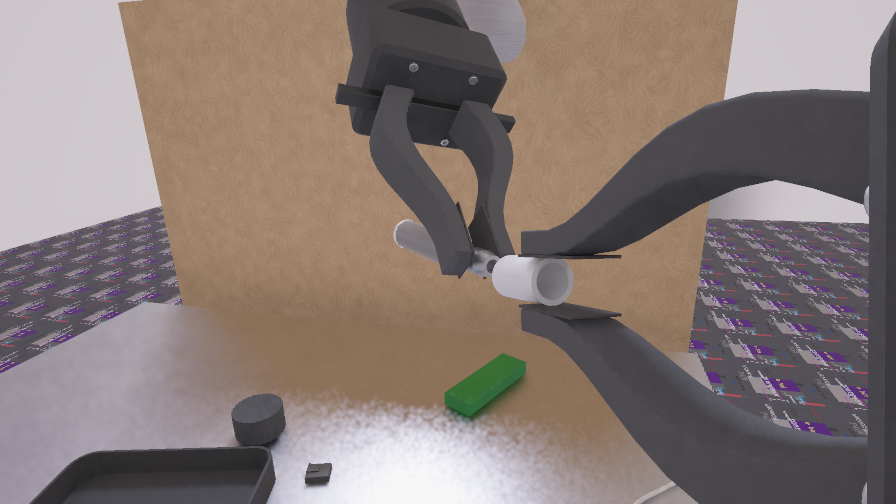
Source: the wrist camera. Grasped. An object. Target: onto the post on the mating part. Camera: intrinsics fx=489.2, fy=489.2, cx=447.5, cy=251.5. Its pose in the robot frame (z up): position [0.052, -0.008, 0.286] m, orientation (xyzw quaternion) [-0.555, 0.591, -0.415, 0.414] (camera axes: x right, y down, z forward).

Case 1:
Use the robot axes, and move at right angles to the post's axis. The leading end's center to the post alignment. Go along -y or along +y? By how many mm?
-y, 2.7 mm
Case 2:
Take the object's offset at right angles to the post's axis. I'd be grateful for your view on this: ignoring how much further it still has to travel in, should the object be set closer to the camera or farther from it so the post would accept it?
farther
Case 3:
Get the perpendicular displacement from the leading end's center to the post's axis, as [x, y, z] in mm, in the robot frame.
[1.2, -2.7, -0.5]
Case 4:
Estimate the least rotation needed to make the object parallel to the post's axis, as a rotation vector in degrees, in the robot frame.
[5, -9, 6]
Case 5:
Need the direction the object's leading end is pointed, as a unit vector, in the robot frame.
[0.91, 0.32, -0.27]
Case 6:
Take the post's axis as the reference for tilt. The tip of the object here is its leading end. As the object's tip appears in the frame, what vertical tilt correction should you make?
Tip tilted up
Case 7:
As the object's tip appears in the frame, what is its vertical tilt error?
Tip tilted down
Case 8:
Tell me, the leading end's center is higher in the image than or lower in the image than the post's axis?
lower
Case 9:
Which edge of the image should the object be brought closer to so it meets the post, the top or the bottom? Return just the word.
top
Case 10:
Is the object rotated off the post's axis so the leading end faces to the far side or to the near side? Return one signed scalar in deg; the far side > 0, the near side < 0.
9.9
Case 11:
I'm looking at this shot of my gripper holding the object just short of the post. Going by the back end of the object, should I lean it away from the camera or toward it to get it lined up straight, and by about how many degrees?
Away from the camera, 9.9°
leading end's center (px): (510, 276)
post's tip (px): (492, 266)
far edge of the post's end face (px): (500, 269)
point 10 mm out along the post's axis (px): (506, 271)
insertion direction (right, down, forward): [-0.46, -0.18, 0.87]
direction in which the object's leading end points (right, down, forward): [-0.35, -0.01, 0.94]
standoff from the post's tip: 17.4 mm
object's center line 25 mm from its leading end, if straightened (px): (553, 292)
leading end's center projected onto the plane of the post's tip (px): (486, 266)
